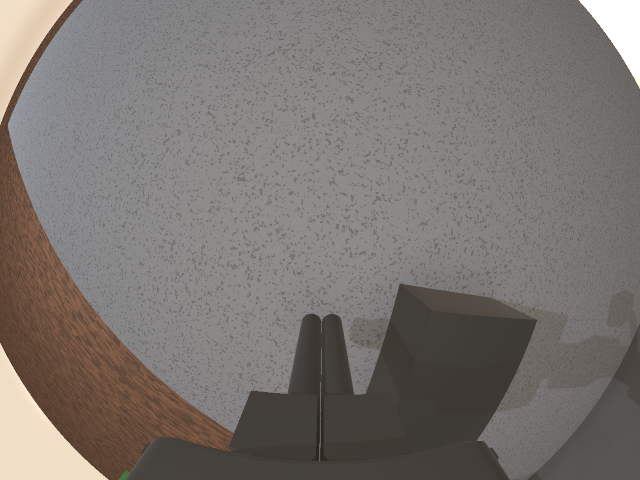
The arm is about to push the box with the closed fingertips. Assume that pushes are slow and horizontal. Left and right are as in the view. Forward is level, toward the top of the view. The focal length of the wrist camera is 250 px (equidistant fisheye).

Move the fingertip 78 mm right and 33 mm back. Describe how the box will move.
It slides along with almost no turn.

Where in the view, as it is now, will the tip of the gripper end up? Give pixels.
[425, 361]

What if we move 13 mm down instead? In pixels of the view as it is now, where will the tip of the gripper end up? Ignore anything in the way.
[322, 321]

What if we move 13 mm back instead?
[321, 345]
